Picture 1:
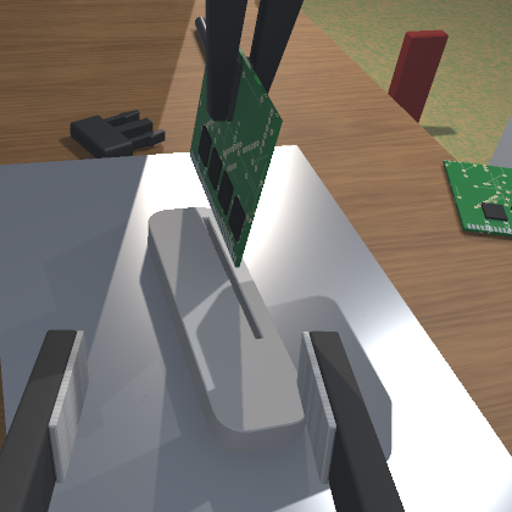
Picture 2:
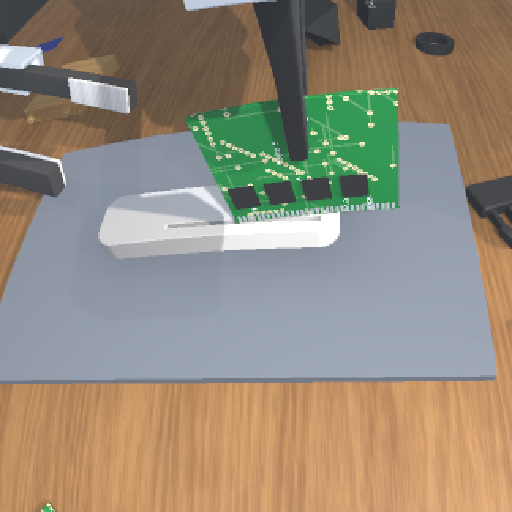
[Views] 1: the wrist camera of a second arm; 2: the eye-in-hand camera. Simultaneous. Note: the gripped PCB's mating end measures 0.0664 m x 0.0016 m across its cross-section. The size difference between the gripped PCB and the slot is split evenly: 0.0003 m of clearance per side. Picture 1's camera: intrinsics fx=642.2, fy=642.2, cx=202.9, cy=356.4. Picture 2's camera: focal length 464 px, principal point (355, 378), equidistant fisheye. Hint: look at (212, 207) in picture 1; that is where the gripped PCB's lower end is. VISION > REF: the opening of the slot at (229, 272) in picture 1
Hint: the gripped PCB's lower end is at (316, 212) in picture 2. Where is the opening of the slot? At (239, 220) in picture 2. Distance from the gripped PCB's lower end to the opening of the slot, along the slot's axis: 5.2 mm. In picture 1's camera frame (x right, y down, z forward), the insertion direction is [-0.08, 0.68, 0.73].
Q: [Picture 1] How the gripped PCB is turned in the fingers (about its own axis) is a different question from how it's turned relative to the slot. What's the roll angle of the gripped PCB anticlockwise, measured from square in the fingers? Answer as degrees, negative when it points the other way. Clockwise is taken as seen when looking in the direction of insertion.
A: 0
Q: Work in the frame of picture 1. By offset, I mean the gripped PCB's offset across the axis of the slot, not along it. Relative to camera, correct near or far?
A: Near
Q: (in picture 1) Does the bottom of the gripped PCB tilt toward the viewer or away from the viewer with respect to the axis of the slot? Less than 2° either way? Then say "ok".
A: Away
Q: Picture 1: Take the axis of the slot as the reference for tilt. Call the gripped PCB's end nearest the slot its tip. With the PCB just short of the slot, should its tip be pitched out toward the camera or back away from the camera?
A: Out toward the camera
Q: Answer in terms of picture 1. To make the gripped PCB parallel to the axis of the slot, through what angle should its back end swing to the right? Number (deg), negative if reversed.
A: -6
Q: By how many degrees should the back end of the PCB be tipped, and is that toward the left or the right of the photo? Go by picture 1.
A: 6°, toward the left.
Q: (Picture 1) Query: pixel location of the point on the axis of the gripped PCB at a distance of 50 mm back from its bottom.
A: (239, 86)
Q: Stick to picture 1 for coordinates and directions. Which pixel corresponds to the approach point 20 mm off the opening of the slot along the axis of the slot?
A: (236, 226)
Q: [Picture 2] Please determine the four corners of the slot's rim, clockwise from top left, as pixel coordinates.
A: (167, 224), (318, 215), (317, 219), (166, 228)
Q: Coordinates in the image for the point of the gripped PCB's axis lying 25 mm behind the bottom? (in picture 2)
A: (305, 171)
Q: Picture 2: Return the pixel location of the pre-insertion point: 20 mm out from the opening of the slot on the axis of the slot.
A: (230, 187)
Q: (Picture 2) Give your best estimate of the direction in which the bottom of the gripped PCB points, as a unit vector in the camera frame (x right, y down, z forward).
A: [0.08, 0.30, 0.95]
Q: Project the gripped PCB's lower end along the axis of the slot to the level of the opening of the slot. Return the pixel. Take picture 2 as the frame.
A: (316, 221)
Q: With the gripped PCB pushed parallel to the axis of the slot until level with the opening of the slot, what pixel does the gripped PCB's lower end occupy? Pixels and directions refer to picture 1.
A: (211, 218)
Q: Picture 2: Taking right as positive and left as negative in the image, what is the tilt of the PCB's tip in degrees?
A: 6°
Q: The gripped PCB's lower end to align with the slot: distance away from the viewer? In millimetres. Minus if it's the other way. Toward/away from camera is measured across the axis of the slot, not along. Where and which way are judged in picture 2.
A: 9.2
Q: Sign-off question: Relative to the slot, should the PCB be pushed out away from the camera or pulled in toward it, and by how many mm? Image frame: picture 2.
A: Out away from the camera, 9.2 mm
